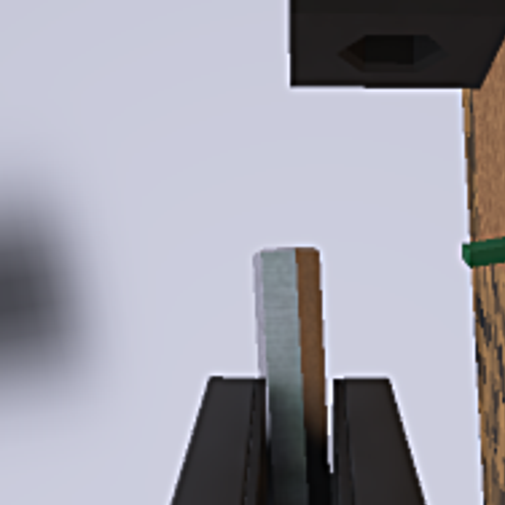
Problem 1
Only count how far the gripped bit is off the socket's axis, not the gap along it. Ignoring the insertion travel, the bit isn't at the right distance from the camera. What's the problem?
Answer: It's too far from the camera.

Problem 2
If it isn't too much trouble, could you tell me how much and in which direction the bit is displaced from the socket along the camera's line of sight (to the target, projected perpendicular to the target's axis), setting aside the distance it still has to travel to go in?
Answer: 28 mm away from the camera

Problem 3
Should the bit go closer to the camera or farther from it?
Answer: Closer

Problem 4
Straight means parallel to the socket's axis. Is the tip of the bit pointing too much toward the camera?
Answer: Yes

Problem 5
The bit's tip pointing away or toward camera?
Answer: toward

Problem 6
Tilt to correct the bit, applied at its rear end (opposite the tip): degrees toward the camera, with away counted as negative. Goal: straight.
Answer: 6°

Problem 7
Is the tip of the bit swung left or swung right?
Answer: It's swung left.

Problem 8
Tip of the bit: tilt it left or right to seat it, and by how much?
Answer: Right by 3°

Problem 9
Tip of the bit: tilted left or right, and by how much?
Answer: Left by 3°

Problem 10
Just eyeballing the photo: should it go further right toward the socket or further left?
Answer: It should go further right.

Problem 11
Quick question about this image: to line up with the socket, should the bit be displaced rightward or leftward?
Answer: It should be displaced rightward.
